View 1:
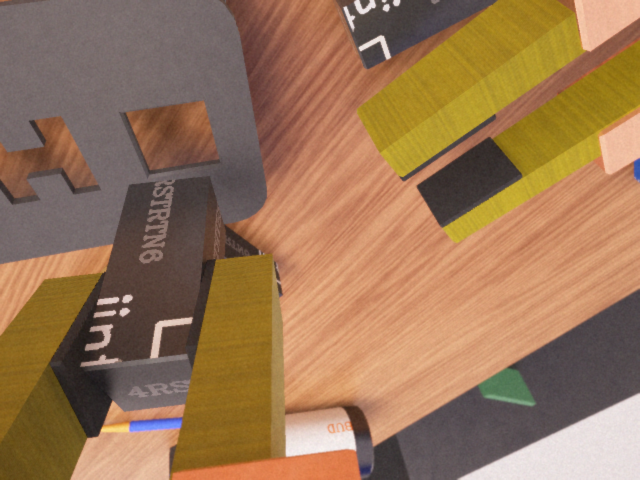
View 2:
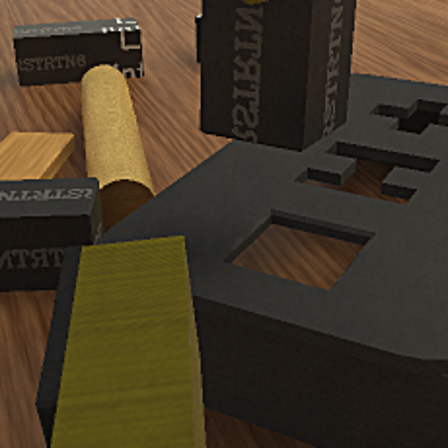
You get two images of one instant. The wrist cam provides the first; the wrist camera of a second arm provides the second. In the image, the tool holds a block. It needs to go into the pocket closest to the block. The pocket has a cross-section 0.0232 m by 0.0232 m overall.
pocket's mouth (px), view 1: [175, 141]
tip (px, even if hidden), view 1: [180, 207]
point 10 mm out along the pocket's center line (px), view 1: [175, 160]
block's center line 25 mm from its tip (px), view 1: [170, 277]
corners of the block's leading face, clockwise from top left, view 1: [133, 184], [207, 176], [223, 227], [156, 234]
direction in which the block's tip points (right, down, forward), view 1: [-0.11, -0.74, 0.67]
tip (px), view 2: [274, 129]
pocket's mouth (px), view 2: [297, 246]
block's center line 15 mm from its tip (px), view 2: [278, 52]
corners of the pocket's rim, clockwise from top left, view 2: [220, 258], [271, 211], [371, 233], [328, 287]
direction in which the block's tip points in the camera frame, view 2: [-0.03, 0.92, 0.39]
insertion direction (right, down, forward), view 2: [0.01, 0.89, 0.46]
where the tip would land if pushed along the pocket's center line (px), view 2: [273, 240]
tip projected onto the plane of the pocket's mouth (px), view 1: [180, 155]
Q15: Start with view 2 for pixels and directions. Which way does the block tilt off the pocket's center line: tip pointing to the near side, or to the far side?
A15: near side
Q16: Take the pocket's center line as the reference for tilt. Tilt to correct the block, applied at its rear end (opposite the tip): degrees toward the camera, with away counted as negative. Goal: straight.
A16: 5°
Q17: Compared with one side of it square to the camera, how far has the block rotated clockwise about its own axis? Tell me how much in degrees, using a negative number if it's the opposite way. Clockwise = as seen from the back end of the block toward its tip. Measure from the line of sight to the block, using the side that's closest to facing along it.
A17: 25
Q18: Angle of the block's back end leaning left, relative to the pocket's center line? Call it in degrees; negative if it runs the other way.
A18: -2
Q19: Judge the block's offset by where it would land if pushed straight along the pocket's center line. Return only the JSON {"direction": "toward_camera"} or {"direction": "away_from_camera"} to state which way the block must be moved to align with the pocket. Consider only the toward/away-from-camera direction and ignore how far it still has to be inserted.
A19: {"direction": "toward_camera"}
